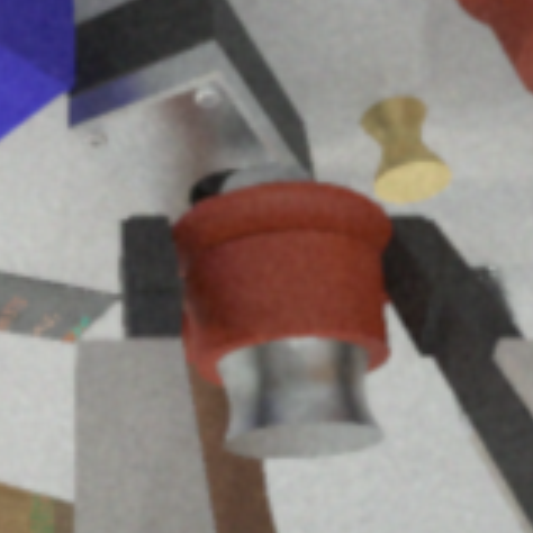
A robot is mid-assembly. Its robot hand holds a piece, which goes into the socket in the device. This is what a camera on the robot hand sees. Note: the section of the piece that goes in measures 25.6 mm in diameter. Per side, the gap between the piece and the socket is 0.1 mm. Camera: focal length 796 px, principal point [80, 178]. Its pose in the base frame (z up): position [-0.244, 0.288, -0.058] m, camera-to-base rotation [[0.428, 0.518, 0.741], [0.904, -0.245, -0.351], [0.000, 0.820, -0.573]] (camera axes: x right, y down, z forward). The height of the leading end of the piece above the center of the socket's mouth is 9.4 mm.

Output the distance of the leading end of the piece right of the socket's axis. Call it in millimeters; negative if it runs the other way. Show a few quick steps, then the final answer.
Tip at [266, 184], socket at [232, 193]
Gap along the axis ≈ 9.4 mm
Pushed straight in, it lands at [261, 156]
Its miss has a component of 34.6 px right
Scale that way ≈ 3.57 px/mm
Offset = 34.6 / 3.57 = 9.7 mm
Answer: +9.7
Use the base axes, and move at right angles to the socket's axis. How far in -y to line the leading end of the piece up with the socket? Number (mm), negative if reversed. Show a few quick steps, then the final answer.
Move right ≈ -9.7 mm, along [0.19, 0.98, 0.00]
Move away from the camera ≈ 16.6 mm, along [0.98, -0.19, 0.00]
y: -9.7 × 0.98 + 16.6 × -0.19 = -12.7 mm
Answer: +12.7
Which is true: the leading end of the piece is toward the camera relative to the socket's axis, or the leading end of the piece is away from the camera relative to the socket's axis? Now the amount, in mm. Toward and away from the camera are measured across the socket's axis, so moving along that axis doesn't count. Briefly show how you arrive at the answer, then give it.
Tip at [266, 184], socket at [232, 193]
Gap along the axis ≈ 9.4 mm
Pushed straight in, it lands at [261, 156]
Its miss has a component of 32.6 px toward the camera
Scale that way ≈ 1.97 px/mm
Offset = 32.6 / 1.97 = 16.5 mm
Answer: 16.5 mm toward
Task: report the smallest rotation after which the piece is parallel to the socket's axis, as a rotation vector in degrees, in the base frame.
[-1, -4, 0]
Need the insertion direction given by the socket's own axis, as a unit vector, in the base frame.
[0.00, 0.00, -1.00]
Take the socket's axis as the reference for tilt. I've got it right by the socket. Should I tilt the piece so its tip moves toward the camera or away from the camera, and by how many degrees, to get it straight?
Tip away from the camera, 4°
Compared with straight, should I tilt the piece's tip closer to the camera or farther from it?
Farther from the camera.
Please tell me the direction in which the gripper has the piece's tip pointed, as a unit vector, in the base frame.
[-0.06, 0.02, -1.00]
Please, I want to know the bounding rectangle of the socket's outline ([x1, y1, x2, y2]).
[188, 168, 276, 216]
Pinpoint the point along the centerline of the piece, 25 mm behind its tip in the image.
[278, 269]
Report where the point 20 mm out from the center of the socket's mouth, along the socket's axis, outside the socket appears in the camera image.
[239, 252]
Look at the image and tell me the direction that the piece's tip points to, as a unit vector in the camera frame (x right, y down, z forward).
[0.00, -0.86, 0.52]
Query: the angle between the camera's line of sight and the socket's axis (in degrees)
57
